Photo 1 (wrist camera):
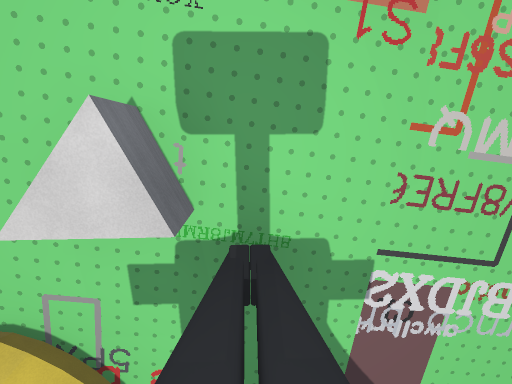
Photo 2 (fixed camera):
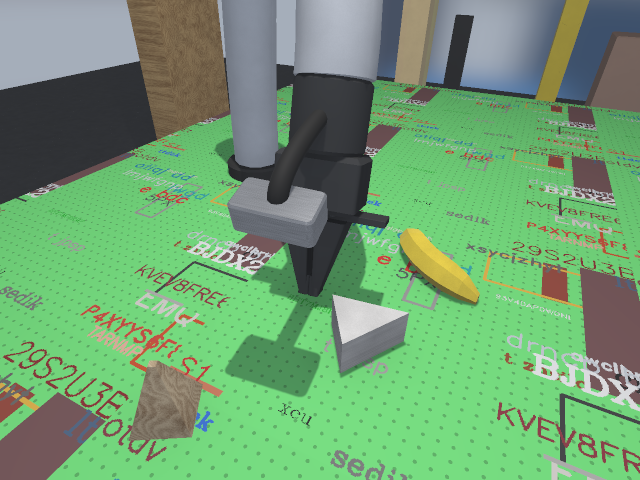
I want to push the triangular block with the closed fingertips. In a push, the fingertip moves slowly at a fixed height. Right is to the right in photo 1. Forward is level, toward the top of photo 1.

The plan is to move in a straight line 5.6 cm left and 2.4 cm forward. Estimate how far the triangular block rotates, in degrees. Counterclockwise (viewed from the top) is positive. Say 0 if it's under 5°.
0

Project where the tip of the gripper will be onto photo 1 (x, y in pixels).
[126, 211]
